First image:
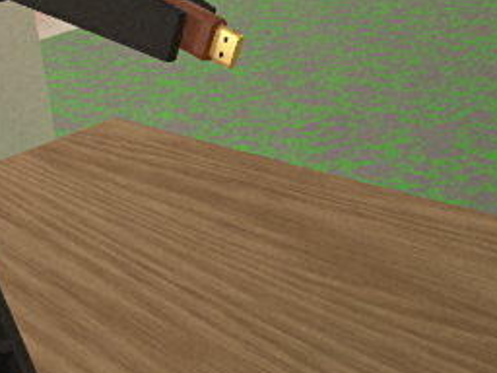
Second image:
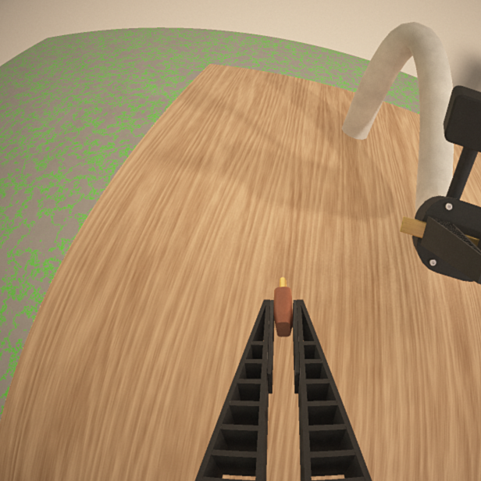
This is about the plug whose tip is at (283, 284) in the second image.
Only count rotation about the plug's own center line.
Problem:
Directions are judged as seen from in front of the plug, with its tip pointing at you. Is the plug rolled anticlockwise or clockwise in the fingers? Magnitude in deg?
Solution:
4.6° clockwise
